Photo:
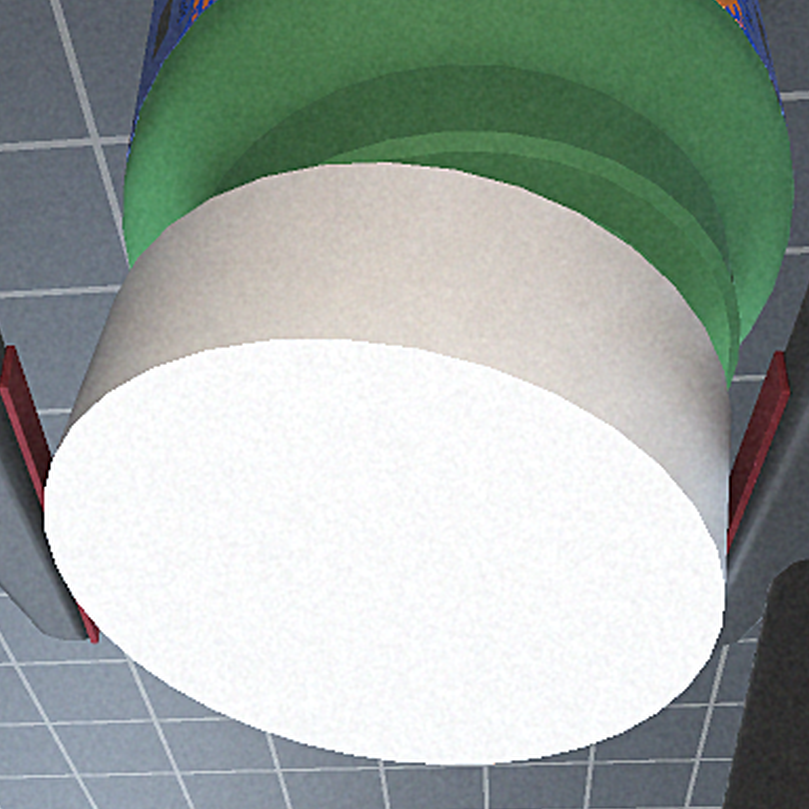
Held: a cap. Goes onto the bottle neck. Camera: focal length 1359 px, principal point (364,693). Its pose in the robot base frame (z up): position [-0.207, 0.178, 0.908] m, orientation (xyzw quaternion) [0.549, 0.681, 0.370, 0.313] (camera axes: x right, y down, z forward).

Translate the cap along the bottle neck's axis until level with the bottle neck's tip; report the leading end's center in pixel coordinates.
(410,363)
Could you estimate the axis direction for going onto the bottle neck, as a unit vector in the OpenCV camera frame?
[0.02, -0.85, 0.53]
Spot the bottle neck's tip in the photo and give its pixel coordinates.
(456,382)
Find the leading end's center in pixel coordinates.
(410,429)
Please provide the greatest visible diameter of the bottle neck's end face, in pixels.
539
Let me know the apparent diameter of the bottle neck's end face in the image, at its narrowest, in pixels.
393
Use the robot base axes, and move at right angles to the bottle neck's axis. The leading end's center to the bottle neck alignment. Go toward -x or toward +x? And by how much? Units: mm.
1 mm +x
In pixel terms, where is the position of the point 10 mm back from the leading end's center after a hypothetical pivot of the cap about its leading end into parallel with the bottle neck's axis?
(409,514)
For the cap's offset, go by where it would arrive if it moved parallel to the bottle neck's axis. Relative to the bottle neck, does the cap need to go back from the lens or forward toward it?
Back from the lens, 3 mm.
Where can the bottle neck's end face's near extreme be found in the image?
(458,151)
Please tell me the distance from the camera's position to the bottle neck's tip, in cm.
13.4 cm
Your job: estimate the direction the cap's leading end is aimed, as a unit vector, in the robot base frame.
[-0.04, 0.15, -0.99]
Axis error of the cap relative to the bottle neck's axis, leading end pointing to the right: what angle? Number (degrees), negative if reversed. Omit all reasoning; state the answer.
9
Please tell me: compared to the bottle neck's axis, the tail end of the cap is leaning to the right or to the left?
left
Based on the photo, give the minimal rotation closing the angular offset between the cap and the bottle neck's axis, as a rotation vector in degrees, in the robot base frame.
[-8, -2, 0]
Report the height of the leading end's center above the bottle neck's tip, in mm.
8
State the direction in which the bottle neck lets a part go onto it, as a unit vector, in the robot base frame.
[0.00, 0.00, -1.00]
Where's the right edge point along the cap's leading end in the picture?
(726,458)
